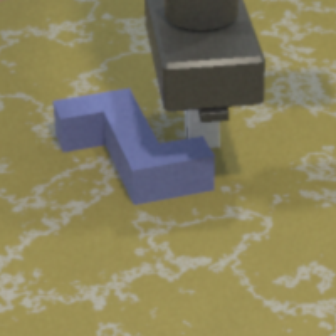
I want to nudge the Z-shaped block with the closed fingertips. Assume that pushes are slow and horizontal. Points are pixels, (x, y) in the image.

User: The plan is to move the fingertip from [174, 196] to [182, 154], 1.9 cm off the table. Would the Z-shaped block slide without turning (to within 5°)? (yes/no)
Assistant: no
